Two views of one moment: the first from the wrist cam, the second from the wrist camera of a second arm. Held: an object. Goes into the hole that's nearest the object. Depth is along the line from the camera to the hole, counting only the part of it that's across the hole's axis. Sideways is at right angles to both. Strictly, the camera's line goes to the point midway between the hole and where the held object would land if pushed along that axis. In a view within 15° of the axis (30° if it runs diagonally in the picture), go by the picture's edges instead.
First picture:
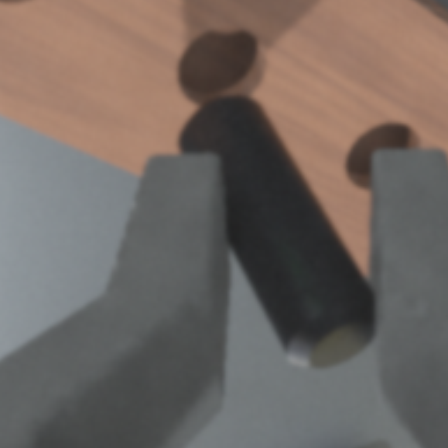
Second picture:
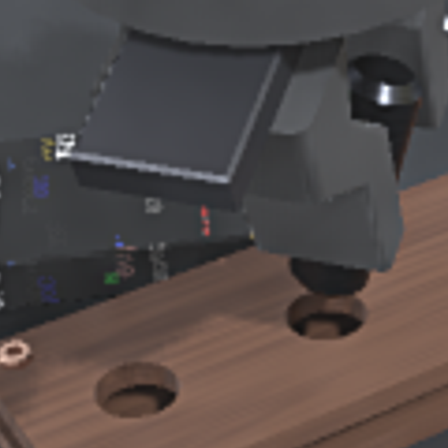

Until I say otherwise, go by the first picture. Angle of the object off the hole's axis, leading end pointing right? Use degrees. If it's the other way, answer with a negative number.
-2
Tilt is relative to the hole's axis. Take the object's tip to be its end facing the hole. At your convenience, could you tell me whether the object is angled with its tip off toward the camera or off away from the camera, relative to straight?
Toward
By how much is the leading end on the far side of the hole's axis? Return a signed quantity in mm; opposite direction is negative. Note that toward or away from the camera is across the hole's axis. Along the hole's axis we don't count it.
0.3
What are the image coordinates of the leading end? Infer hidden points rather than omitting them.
x=216, y=120
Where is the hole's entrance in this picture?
x=222, y=69
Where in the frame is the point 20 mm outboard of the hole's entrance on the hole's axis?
x=265, y=151
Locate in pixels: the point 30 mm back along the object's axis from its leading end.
x=317, y=299
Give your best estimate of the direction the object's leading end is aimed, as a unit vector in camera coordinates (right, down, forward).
[-0.43, -0.75, 0.50]
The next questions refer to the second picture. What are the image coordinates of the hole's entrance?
x=326, y=314
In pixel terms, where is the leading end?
x=325, y=280
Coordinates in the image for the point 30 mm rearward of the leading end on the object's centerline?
x=372, y=110
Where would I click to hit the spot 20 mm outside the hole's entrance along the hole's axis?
x=320, y=208
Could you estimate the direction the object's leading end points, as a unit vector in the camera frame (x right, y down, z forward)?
[-0.25, 0.80, 0.55]
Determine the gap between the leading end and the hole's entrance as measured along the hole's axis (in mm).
9.4 mm
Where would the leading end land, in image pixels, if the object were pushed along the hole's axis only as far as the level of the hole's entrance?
x=328, y=329
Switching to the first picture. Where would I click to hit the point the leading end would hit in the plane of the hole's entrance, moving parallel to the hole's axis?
x=198, y=83
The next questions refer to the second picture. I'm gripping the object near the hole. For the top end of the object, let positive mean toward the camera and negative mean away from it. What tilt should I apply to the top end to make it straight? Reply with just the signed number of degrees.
2
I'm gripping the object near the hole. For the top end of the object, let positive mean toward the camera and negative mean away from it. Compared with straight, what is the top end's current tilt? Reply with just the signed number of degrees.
-2
